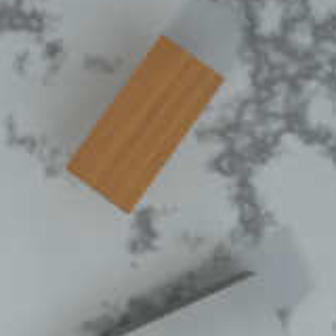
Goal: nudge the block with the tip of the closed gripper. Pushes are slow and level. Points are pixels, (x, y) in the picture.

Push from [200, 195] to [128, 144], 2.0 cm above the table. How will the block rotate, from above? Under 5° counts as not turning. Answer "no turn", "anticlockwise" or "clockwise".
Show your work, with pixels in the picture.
In the picture, it goes mostly left.
The center of mass is at [143, 126].
The push's line passes below the center of mass.
Pushing left, below the center of mass, turns it clockwise.
Answer: clockwise
